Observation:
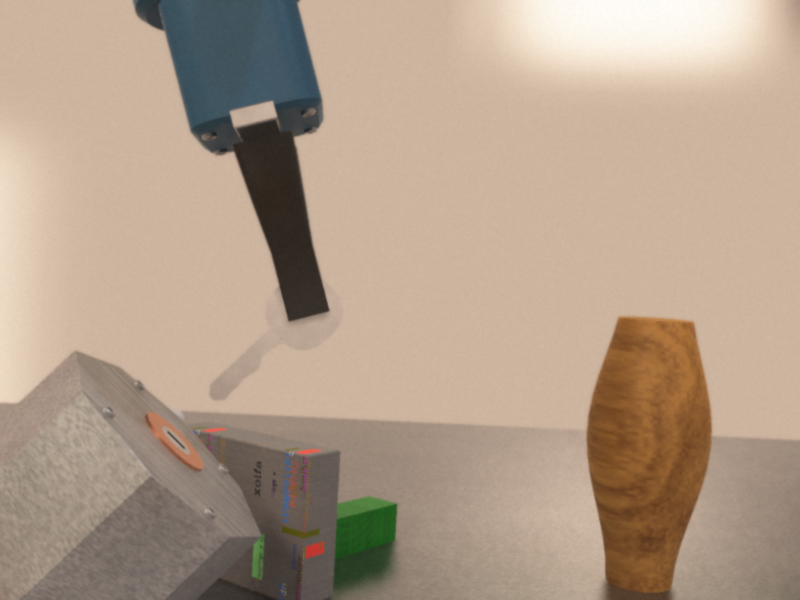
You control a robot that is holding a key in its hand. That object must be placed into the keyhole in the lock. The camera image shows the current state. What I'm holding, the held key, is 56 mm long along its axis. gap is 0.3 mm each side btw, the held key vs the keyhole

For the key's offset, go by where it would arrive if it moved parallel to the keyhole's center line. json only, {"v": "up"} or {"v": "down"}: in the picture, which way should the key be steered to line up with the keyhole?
{"v": "down"}

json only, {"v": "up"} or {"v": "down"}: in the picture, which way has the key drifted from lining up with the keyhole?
{"v": "up"}

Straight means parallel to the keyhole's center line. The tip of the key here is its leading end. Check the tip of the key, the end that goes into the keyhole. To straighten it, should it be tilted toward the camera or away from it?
Away from it

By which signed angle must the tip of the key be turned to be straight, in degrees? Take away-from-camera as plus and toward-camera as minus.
+5°

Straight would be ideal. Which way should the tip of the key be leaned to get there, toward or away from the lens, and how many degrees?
Away from the lens, 5°
